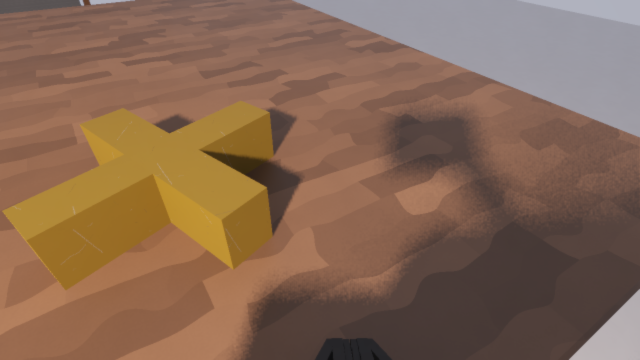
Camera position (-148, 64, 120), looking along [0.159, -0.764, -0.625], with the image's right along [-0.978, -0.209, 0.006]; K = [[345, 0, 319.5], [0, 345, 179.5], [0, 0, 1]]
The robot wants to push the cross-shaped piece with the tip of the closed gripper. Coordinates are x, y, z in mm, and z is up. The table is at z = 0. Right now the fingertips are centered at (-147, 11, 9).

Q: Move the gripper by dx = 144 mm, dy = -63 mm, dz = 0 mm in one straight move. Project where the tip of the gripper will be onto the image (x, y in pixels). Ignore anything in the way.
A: (94, 172)

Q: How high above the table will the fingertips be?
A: 9 mm

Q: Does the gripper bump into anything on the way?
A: Yes.

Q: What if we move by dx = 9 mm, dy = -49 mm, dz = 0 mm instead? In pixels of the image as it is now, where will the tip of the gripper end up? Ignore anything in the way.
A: (344, 232)

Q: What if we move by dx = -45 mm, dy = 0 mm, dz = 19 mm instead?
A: (521, 351)
